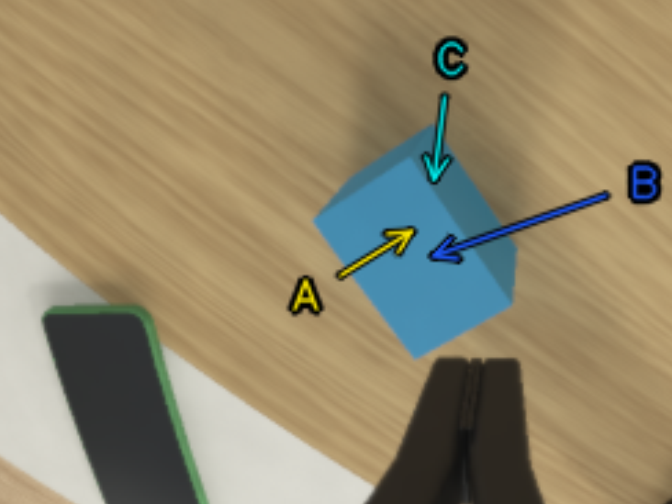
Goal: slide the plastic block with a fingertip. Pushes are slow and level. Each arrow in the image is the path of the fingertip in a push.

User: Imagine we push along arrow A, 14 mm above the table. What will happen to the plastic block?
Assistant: It slides along with almost no turn.
